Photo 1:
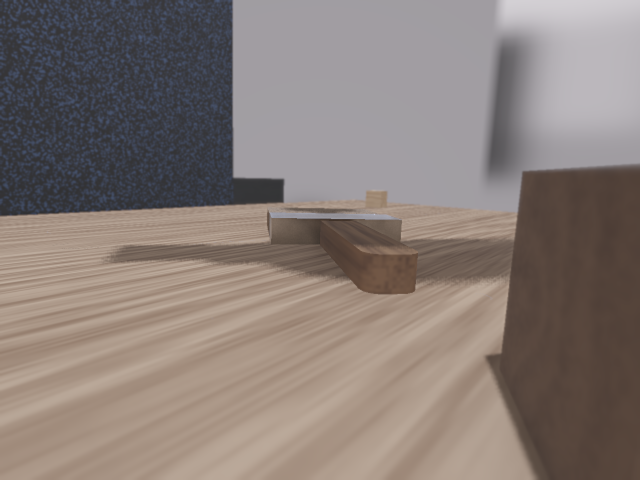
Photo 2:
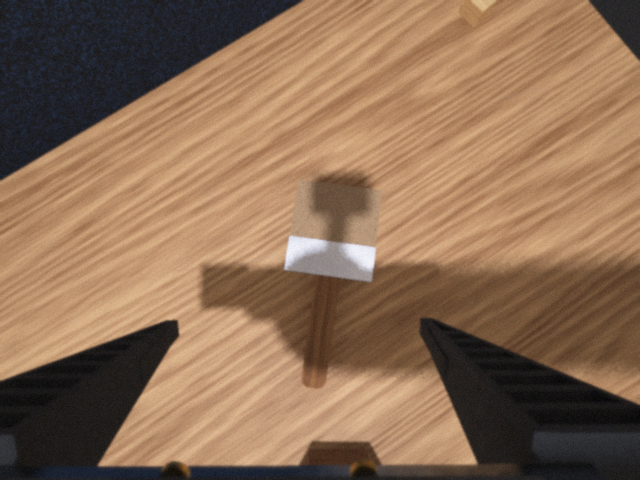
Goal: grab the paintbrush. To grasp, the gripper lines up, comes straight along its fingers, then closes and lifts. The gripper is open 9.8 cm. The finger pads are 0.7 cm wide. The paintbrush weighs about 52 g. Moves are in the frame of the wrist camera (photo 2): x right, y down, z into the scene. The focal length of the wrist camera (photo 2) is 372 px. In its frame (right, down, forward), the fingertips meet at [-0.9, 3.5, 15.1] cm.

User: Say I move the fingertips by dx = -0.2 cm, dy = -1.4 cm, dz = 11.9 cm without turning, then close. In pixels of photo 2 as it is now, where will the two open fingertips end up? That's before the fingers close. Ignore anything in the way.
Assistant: [238, 269] and [373, 268]

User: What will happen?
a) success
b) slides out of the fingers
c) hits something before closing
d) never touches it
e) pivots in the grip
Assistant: d
